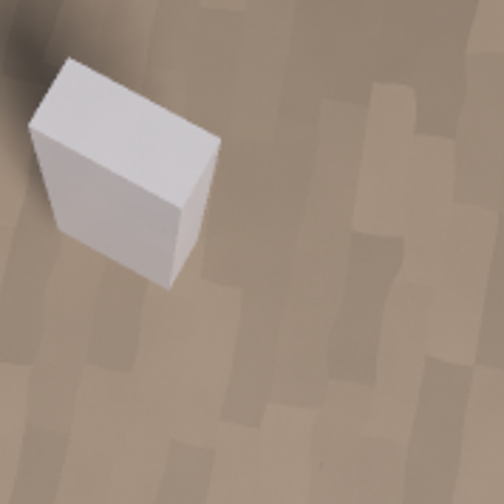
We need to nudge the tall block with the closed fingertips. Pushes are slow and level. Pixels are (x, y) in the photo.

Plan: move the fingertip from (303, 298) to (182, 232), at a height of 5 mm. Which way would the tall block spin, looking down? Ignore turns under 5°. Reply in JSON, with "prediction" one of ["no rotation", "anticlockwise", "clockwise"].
{"prediction": "anticlockwise"}

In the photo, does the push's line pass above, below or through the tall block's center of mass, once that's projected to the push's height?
Above it

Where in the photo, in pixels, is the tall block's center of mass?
(126, 191)

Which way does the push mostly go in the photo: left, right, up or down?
left
